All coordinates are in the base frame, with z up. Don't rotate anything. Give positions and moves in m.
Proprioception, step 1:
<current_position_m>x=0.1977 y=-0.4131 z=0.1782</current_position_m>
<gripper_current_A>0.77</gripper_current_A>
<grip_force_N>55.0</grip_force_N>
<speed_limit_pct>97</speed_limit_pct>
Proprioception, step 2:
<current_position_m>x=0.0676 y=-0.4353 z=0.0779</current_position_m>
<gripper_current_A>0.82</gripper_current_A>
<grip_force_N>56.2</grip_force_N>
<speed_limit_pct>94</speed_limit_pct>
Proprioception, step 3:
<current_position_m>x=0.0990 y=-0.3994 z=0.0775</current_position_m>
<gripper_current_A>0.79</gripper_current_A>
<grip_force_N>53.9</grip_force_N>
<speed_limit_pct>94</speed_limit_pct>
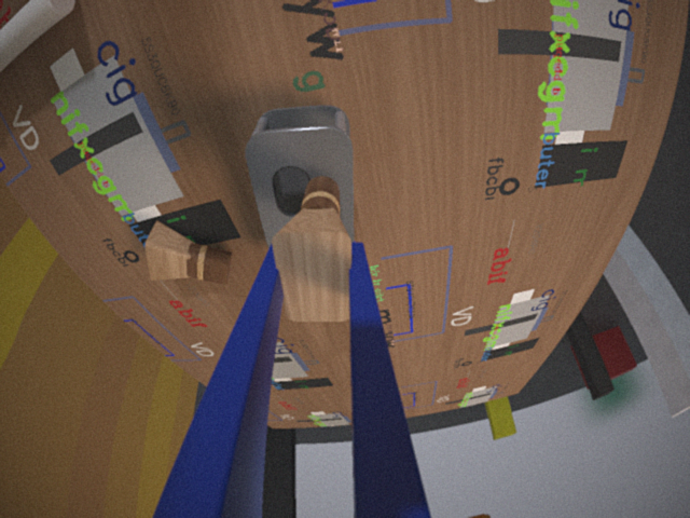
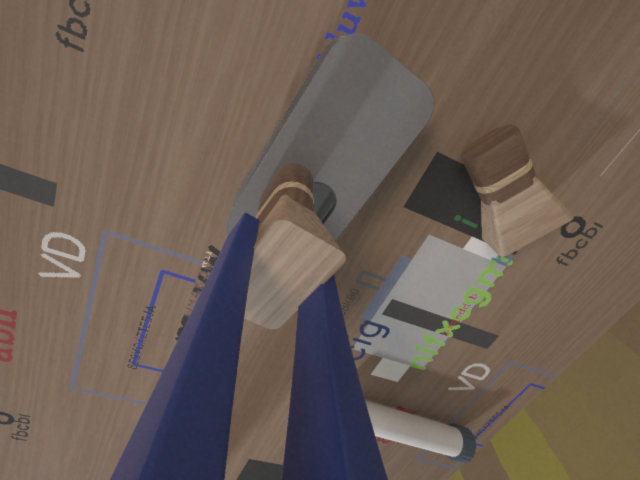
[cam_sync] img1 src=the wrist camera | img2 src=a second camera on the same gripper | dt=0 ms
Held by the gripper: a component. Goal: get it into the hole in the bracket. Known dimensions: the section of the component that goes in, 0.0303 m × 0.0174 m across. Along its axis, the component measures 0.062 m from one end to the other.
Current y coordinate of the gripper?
-0.3994
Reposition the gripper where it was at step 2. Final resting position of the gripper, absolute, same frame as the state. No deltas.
x=0.0676 y=-0.4353 z=0.0779
